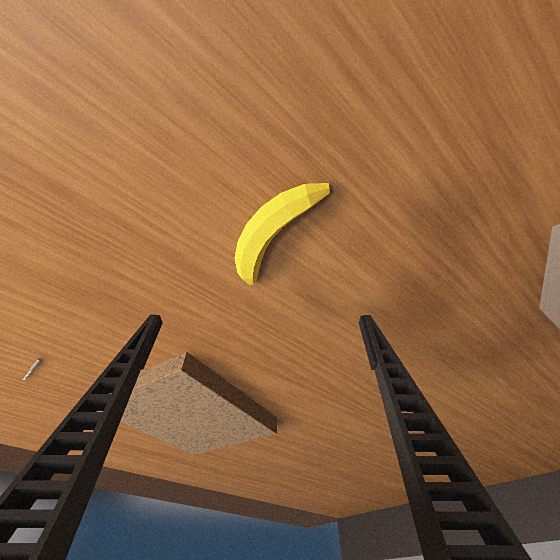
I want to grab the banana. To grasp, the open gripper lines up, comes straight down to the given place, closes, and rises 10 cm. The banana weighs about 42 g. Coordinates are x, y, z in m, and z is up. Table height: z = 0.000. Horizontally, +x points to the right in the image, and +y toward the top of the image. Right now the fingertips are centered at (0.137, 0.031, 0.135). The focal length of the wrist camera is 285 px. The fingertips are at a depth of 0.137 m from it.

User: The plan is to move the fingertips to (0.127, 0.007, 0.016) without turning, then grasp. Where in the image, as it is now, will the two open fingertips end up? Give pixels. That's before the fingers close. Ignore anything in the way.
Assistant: (201, 232) and (312, 232)

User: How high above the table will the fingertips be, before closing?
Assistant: 0.016 m

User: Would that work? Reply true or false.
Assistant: false
